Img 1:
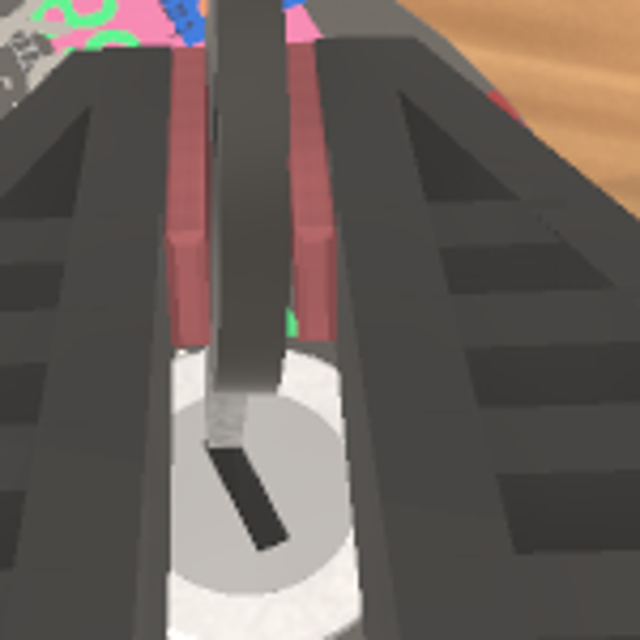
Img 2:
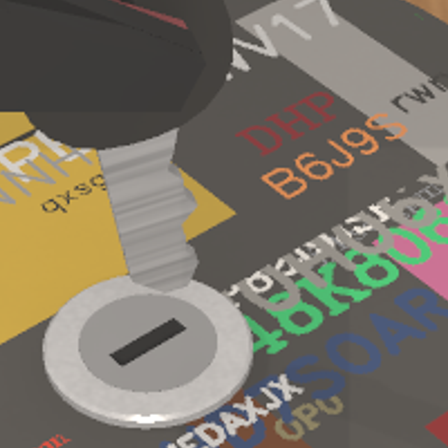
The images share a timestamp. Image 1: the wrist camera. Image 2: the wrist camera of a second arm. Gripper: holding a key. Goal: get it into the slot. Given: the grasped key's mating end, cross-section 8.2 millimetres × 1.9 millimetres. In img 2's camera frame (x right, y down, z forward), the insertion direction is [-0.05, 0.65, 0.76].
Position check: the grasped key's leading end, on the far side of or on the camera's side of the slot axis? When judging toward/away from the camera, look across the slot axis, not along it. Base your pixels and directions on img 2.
far side
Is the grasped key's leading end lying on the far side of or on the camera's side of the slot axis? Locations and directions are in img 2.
far side
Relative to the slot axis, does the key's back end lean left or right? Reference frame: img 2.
left
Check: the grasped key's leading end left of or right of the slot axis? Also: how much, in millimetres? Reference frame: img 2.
2.8 mm right
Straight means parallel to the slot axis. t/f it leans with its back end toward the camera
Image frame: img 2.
true
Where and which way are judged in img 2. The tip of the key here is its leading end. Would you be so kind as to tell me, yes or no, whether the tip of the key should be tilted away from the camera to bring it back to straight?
No
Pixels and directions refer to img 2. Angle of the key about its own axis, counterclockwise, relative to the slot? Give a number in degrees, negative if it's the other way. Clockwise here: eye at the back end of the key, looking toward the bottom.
-23
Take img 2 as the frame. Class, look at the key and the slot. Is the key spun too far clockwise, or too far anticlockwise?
clockwise
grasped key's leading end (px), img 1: (221, 397)
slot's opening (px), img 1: (245, 489)
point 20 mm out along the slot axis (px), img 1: (236, 331)
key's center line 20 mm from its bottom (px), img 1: (233, 269)
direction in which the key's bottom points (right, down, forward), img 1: [-0.01, 0.40, 0.92]
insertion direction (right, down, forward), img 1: [0.06, 0.53, 0.84]
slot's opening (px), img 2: (148, 342)
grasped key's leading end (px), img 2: (173, 282)
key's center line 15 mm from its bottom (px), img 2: (149, 177)
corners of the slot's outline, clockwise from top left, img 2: (108, 355), (173, 317), (187, 329), (122, 367)
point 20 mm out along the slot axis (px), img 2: (140, 191)
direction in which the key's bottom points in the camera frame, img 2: [0.07, 0.56, 0.82]
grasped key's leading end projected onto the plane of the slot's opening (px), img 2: (175, 327)
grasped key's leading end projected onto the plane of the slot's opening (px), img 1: (224, 444)
